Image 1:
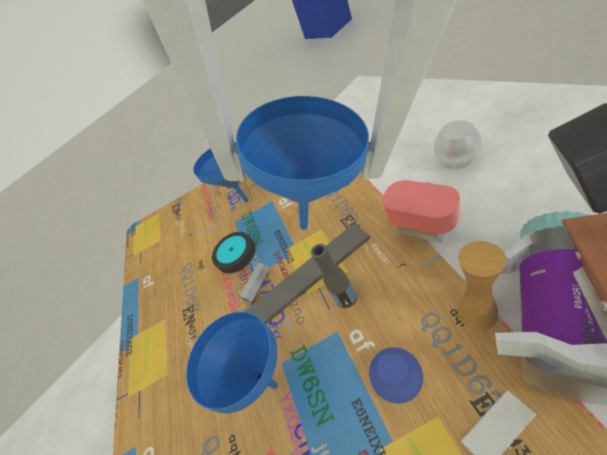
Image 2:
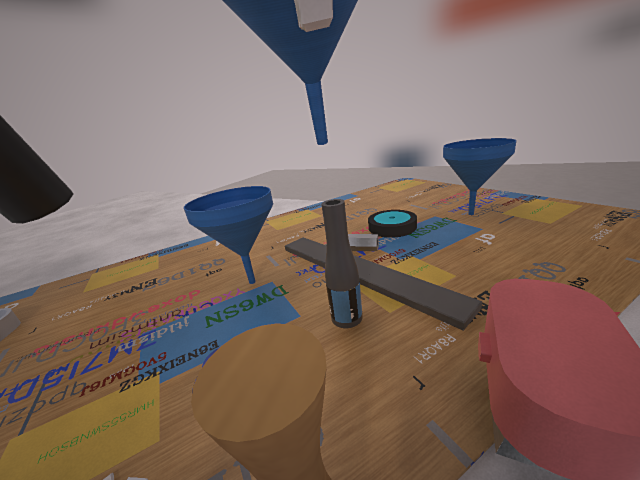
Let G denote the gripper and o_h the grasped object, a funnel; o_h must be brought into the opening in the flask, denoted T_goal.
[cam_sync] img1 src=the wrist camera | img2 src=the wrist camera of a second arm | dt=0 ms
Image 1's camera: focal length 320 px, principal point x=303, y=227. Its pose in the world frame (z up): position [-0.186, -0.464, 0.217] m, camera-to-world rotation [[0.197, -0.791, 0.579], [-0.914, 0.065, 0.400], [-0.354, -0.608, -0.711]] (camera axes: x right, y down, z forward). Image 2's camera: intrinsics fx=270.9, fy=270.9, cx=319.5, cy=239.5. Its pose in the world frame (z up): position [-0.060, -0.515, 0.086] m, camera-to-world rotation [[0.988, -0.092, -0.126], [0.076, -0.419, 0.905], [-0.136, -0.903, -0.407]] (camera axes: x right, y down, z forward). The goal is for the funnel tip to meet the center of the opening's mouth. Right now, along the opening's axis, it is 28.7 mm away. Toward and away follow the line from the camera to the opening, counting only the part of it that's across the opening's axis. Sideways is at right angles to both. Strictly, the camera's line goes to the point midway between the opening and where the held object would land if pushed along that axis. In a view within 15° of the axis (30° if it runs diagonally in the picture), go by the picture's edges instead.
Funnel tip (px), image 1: x=303, y=226
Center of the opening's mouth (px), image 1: x=318, y=250
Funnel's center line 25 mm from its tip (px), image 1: x=303, y=200
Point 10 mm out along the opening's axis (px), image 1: x=313, y=242
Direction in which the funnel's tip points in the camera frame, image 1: [0.01, 0.59, 0.81]
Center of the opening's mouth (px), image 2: x=332, y=202
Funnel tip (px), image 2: x=322, y=142
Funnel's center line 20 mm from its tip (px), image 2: x=314, y=95
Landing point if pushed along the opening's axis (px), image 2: x=330, y=202
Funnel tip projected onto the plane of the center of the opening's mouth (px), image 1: x=318, y=252

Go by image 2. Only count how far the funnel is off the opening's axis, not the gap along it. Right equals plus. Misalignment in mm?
-1.4 mm

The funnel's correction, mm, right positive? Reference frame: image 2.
1.4 mm

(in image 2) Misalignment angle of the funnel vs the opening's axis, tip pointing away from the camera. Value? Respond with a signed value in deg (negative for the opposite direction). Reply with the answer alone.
21

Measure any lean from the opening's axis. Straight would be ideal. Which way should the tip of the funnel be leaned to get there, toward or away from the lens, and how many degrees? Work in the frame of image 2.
Toward the lens, 21°

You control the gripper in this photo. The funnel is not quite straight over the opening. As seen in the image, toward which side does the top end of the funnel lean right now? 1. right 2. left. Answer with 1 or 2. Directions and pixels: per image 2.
2

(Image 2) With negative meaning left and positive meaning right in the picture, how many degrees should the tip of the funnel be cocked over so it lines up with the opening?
-2°

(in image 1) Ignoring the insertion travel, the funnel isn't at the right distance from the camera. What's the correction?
Move it farther from the camera.

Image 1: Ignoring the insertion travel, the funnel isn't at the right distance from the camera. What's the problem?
It's too close to the camera.
